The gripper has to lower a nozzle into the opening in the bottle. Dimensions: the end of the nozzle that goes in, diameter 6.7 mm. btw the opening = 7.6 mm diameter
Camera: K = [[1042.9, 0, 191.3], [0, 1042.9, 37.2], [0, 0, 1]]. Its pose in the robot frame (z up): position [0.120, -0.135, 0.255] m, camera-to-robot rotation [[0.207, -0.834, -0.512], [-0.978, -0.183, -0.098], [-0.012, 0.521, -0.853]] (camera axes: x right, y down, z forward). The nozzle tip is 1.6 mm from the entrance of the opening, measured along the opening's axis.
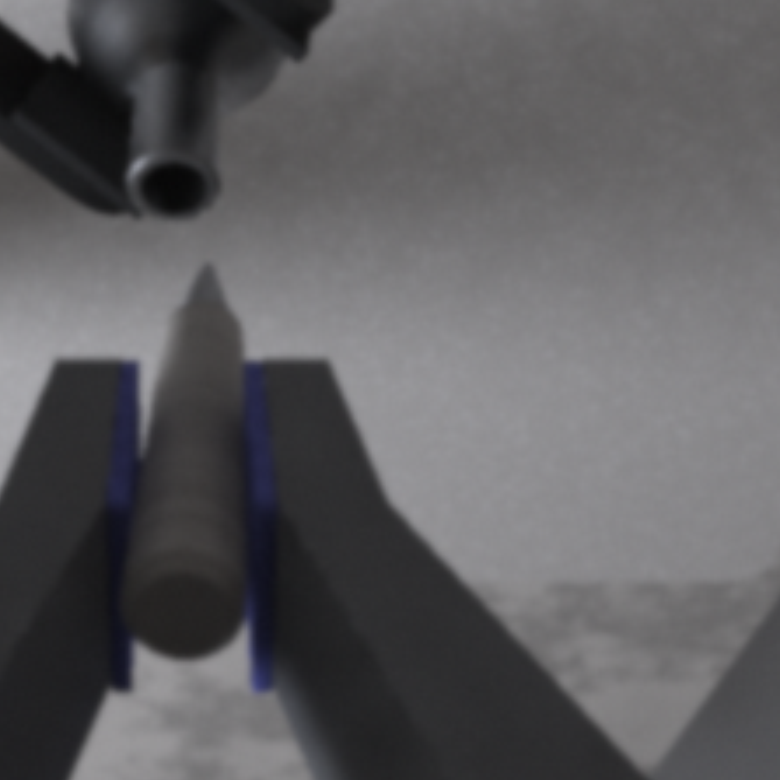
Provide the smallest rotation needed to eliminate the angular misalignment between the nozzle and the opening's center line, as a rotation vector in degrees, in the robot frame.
[6, -21, 0]

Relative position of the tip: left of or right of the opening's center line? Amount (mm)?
right, 4 mm

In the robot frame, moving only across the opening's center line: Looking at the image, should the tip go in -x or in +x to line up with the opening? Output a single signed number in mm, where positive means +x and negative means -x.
9

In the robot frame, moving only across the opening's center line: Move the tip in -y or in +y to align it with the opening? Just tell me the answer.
+y

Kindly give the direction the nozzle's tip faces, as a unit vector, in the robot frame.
[-0.35, -0.11, -0.93]

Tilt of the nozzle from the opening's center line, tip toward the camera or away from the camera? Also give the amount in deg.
away, 22 degrees

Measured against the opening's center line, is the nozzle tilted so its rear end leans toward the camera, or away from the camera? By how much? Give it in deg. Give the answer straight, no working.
toward, 22 degrees

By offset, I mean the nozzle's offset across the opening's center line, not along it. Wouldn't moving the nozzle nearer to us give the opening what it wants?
Yes

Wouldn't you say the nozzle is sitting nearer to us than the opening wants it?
No
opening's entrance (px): (173, 188)
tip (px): (208, 268)
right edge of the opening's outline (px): (207, 189)
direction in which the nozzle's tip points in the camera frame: [0.04, -0.17, 0.98]
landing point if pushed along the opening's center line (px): (207, 258)
